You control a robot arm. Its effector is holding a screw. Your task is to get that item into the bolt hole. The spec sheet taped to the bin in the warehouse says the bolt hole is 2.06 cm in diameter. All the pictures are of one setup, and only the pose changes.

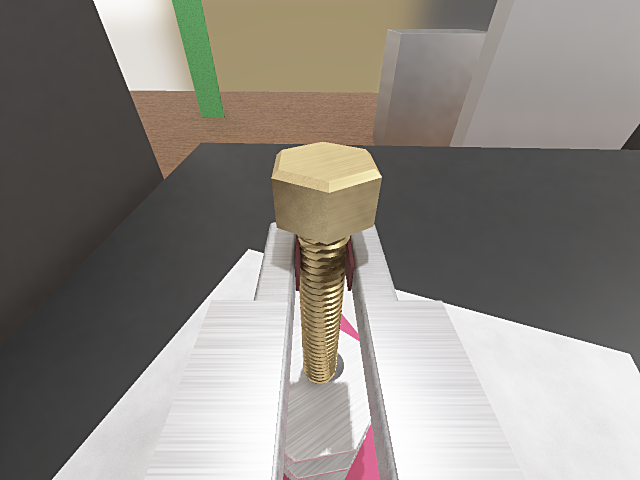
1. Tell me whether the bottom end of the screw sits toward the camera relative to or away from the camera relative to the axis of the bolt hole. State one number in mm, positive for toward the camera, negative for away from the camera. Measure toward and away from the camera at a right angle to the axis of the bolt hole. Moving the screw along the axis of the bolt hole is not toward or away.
+3
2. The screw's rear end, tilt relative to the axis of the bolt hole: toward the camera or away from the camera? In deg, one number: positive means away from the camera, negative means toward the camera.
+2.0
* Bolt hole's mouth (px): (327, 364)

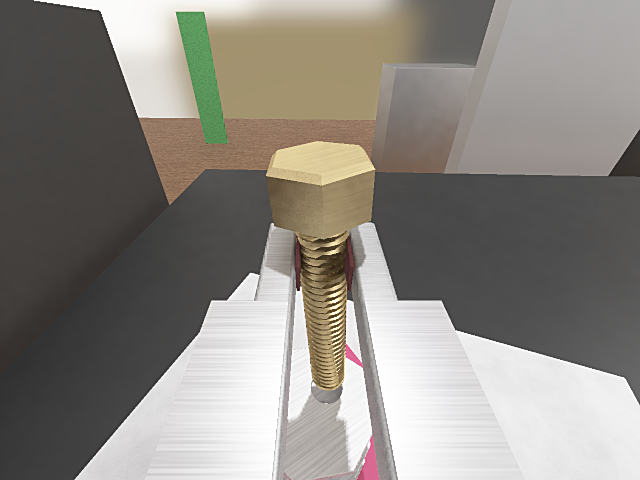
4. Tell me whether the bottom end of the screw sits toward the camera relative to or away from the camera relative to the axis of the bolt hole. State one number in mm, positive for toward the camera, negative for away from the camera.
+3
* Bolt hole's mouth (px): (326, 386)

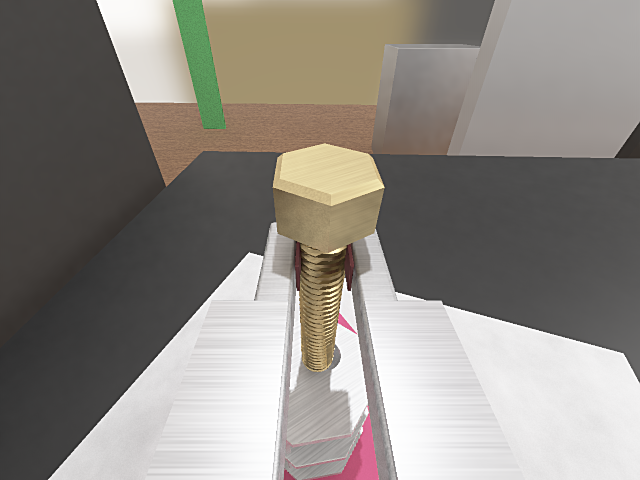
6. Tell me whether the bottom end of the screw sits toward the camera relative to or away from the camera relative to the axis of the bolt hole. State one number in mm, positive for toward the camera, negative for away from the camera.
+2
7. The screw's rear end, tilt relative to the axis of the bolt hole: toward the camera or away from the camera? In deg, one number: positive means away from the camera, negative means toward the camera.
-4.5
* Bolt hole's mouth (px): (324, 354)
